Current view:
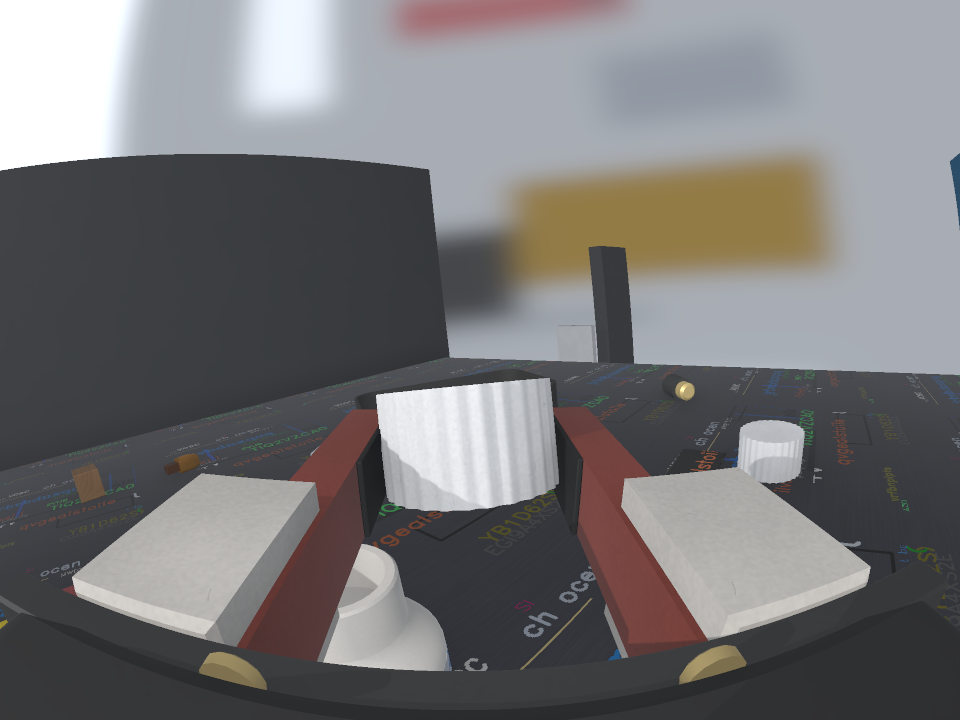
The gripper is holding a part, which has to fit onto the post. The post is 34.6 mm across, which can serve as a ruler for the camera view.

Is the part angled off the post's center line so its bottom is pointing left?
Yes
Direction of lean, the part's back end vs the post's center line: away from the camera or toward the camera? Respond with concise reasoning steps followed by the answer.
If it were straight, the part would be seen about 65° from end-on
It's seen about 78° from end-on
Its back end leans 78 - 65 = 13° away from the camera, so its bottom points toward the camera
Answer: Away
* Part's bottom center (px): (473, 487)
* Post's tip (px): (331, 575)
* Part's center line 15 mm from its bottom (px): (466, 424)
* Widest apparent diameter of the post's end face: 127 px
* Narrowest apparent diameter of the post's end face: 70 px
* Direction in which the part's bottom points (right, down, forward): [0.10, 0.99, -0.07]
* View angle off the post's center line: 57°
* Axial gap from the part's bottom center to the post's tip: 20.5 mm
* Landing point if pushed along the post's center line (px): (482, 559)
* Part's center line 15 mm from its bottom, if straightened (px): (465, 426)
